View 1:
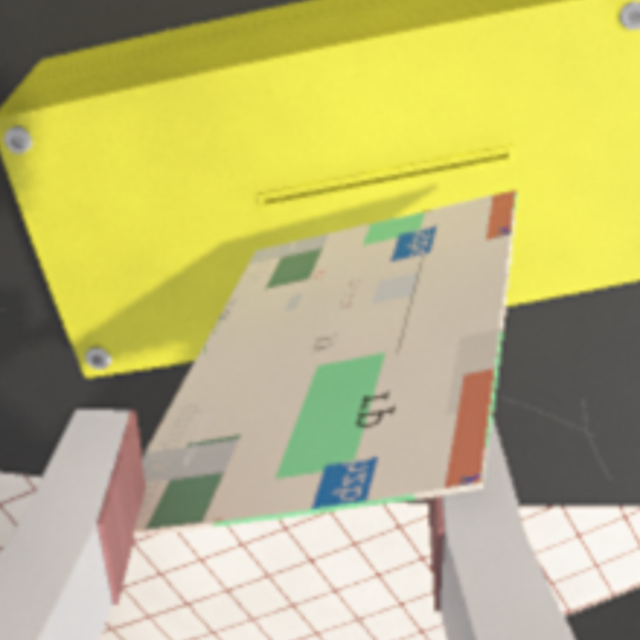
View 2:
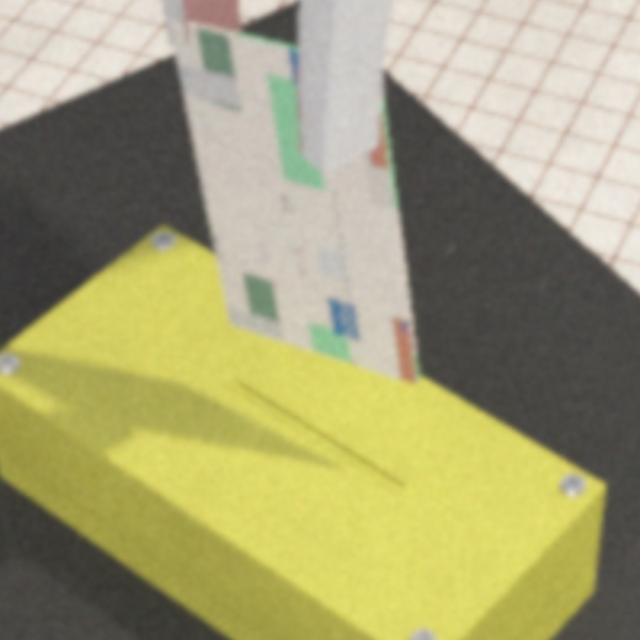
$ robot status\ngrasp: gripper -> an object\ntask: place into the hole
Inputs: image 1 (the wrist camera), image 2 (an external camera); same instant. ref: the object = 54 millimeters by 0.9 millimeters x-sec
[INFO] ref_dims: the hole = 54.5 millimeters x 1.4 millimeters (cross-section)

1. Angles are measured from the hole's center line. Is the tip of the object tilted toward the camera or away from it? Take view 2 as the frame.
toward

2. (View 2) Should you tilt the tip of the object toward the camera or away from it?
away

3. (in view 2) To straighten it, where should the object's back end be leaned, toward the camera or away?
It should be leaned toward the camera.

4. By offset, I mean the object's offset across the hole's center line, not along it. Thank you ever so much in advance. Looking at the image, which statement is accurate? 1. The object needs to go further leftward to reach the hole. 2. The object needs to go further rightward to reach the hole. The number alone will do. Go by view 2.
1

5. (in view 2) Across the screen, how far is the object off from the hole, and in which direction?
2 mm to the right

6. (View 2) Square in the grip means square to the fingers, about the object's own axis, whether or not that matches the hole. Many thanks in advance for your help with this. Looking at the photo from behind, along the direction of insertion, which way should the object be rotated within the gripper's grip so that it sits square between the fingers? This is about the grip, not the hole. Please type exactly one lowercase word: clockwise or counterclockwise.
clockwise

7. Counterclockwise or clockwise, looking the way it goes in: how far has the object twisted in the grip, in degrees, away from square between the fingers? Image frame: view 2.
counterclockwise, 19 degrees

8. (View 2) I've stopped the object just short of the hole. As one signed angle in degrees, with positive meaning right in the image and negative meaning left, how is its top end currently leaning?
-5°

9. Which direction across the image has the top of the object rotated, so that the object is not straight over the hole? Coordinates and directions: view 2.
Left

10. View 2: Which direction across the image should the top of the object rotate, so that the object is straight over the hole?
Right

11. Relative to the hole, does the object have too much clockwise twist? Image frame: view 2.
No.

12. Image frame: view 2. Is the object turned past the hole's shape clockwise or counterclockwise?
counterclockwise

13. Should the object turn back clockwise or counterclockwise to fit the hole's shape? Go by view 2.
clockwise

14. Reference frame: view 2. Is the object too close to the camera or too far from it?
Too far

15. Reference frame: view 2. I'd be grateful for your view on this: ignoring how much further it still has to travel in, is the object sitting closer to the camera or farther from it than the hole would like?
farther
